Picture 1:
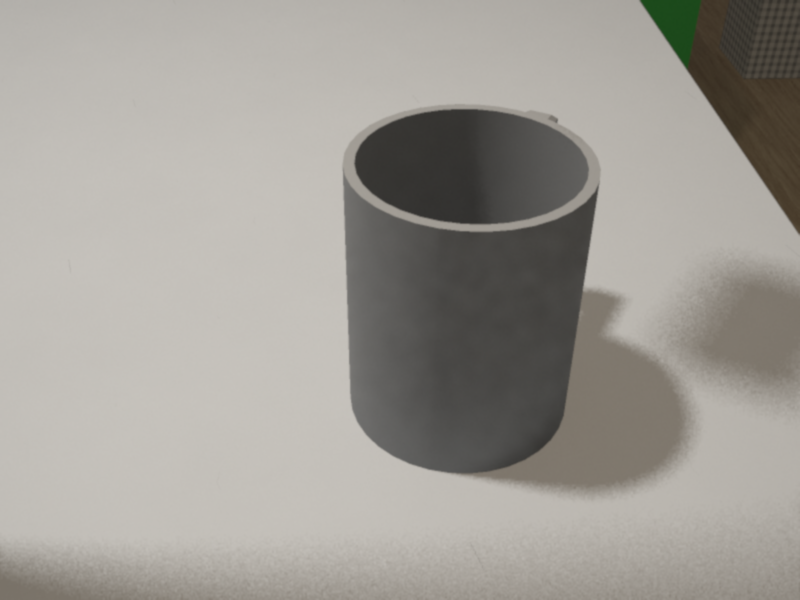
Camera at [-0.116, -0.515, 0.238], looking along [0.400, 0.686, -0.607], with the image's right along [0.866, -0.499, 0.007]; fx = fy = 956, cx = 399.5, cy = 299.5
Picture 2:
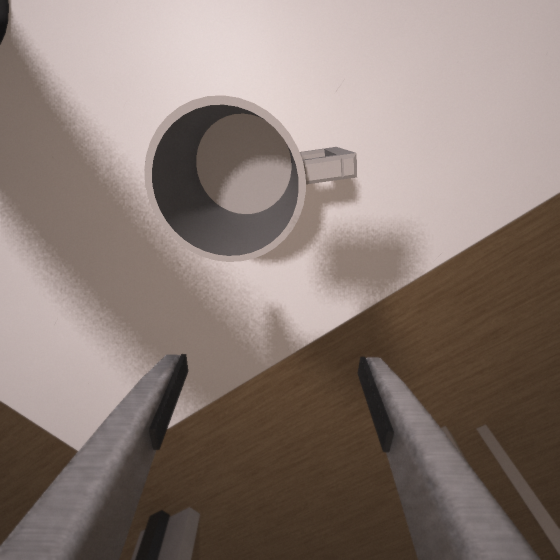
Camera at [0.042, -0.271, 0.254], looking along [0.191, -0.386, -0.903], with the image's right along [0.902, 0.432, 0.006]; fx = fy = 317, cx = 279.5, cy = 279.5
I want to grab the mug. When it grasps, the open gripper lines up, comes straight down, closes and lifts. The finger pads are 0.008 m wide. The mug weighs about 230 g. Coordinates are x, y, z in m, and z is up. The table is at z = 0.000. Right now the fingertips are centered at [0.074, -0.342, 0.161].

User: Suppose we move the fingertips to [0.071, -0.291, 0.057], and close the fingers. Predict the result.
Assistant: It's held firmly, and lifts cleanly.
